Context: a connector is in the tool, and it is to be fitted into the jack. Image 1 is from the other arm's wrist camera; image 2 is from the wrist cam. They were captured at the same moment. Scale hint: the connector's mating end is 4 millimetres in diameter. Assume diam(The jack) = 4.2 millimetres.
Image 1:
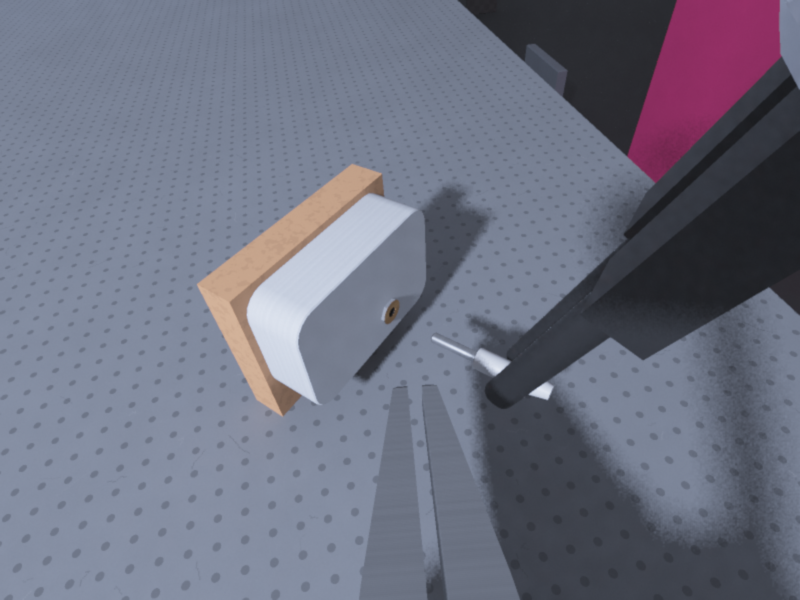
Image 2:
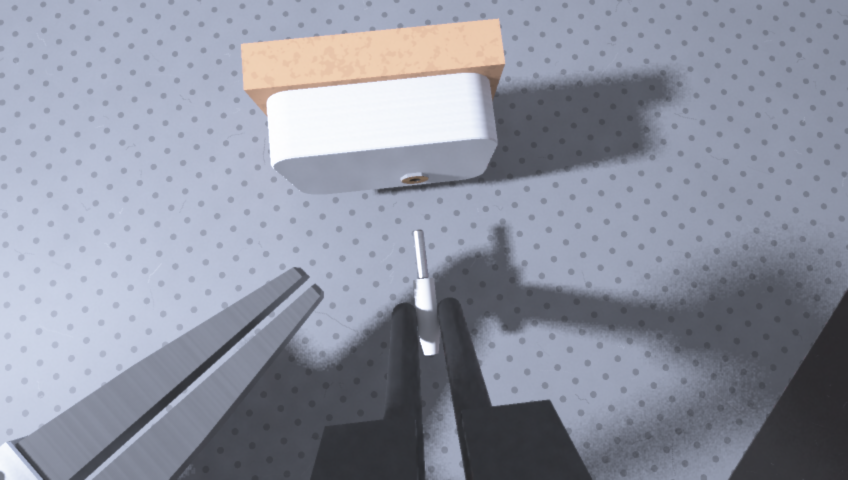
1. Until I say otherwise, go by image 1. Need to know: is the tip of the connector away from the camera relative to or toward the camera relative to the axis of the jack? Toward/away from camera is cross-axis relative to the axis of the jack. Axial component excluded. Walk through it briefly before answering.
Image 1: leading end at [432, 336], jack at [392, 312]
Image 2: leading end at [417, 230], jack at [414, 180]
Let g be the gap along the axis, d the offset away from image 1's camera, and s the offset downward in image 1
s ≈ 1.9 mm
In image 1 it looks 17.1 mm out along the axis: 0.91 g + 0.42 d = 17.1
In image 2 it looks -0.9 mm across the axis (right is positive): 0.56 d - 0.83 s = -0.9
Solving: g = 18.2 mm, d = 1.2 mm
Final answer: away

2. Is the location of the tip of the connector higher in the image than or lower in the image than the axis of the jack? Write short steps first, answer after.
Leading end at [432, 336], jack at [392, 312]
Gap along the axis ≈ 18.3 mm
Pushed straight in, it lands at [391, 317]
Its miss has a component of 5.1 px down in the image
Scale that way ≈ 2.66 px/mm
Offset = 5.1 / 2.66 = 1.9 mm
Final answer: lower
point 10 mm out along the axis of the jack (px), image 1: [414, 322]
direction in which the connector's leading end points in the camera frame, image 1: [-0.83, -0.37, 0.42]
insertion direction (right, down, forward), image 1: [-0.83, -0.37, 0.42]
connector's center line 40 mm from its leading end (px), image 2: [430, 341]
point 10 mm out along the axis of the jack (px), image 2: [417, 206]
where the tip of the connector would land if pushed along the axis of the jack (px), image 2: [412, 181]

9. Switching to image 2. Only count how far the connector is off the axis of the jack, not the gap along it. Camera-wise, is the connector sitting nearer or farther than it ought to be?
farther

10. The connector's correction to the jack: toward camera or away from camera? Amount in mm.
Toward camera, 2.1 mm.
